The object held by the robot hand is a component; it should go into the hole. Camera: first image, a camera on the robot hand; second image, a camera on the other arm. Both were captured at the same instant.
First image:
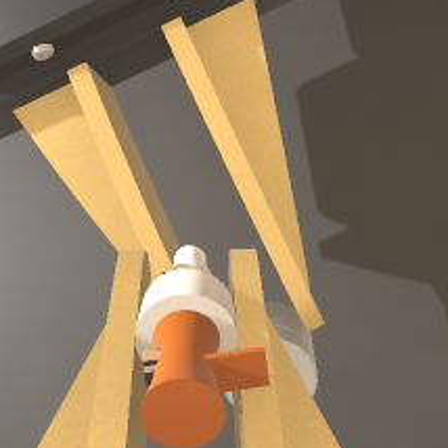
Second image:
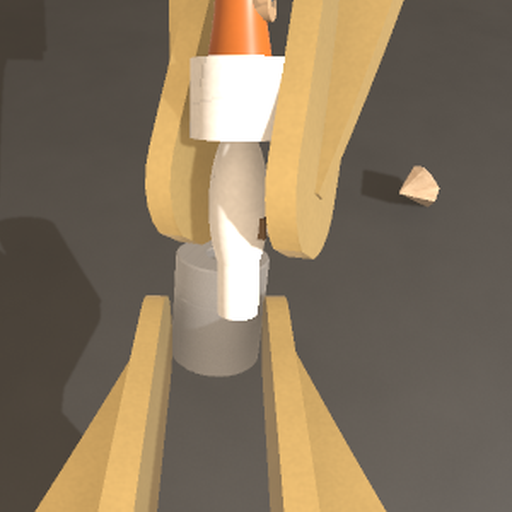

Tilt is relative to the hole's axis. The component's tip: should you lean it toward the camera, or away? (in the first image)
away
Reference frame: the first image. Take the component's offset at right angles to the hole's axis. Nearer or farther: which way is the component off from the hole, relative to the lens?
Nearer
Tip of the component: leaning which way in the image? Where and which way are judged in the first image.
Left
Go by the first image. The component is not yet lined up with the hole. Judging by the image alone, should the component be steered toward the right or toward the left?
Toward the right
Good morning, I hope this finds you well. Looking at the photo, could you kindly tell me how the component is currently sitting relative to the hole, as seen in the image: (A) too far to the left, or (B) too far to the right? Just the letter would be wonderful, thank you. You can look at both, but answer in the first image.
A
